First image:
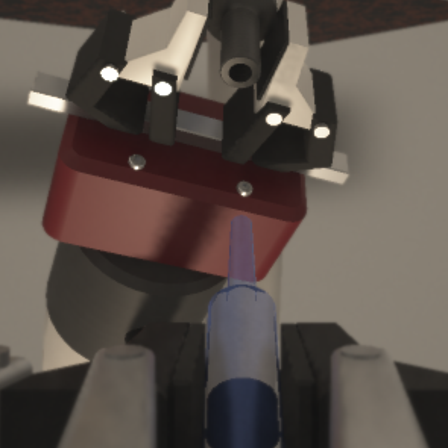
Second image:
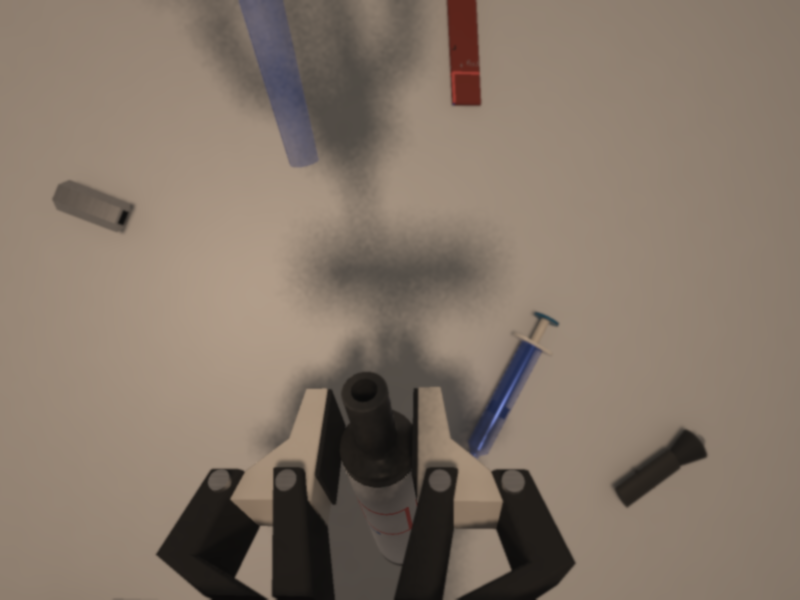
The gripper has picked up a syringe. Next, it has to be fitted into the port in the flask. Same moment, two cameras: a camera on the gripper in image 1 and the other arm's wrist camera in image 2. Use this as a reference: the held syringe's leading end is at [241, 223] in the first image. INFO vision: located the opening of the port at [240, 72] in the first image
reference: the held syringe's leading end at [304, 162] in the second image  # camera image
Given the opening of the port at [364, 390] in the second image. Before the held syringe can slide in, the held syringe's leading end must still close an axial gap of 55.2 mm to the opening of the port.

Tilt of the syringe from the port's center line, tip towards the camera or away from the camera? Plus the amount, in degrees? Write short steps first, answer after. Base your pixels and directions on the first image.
If it were straight, the syringe would be seen about 49° from end-on
It's seen about 36° from end-on
Its tail end leans 49 - 36 = 13° towards the camera, so its tip points away from the camera
Answer: away, 13 degrees
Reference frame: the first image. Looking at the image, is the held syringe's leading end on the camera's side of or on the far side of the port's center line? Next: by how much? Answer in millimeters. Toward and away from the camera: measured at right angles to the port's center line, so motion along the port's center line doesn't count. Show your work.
The first image: tip at [241, 223], port at [240, 72]
The second image: tip at [304, 162], port at [364, 390]
Let g be the gap along the axis, d the offset away from the first image's camera, and s the offset to the right in the first image
s ≈ 0.3 mm
In the first image it looks 29.8 mm out along the axis: 0.6 g + 0.8 d = 29.8
In the second image it looks 33.5 mm out along the axis: 0.54 g - 0.84 d + 0.02 s = 33.5
Solving: g = 55.4 mm, d = -4.3 mm
Answer: camera's side, 4.3 mm
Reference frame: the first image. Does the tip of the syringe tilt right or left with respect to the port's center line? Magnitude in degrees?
0 degrees
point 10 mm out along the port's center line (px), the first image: [240, 97]
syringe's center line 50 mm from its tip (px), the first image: [242, 436]
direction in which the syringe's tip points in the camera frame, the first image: [-0.01, -0.53, 0.85]
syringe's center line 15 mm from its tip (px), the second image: [273, 45]
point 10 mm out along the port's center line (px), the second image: [357, 364]
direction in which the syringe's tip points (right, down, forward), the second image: [0.15, 0.81, 0.57]
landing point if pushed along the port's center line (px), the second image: [361, 374]
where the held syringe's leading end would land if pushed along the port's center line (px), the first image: [241, 59]
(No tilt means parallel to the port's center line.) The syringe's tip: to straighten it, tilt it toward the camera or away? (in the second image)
Away, by 13°.
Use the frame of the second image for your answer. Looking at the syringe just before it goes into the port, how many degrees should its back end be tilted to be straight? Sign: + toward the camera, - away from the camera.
+13°
